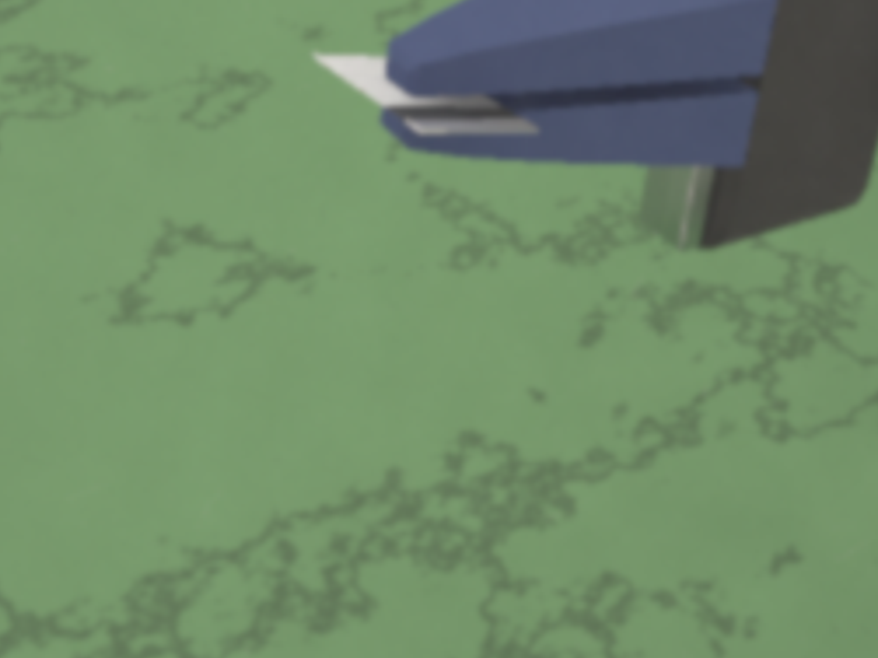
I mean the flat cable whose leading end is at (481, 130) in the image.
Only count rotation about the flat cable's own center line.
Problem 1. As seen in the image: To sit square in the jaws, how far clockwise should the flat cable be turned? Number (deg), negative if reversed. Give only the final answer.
-13

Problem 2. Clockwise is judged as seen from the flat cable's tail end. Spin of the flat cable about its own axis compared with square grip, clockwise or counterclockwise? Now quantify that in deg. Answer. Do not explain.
counterclockwise, 13°

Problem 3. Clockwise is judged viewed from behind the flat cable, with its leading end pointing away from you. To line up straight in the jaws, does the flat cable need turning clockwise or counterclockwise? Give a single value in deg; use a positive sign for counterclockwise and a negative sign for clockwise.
-13
